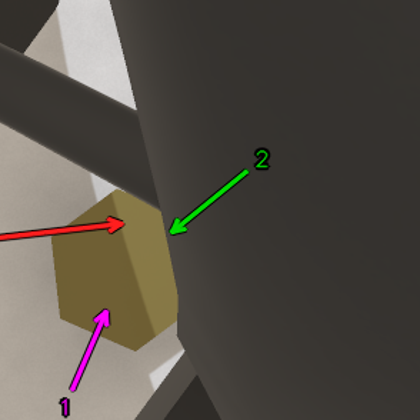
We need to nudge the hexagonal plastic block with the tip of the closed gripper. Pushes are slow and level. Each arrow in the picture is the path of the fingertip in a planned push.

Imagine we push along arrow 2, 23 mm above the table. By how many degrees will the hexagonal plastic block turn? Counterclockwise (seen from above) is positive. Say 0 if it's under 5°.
0
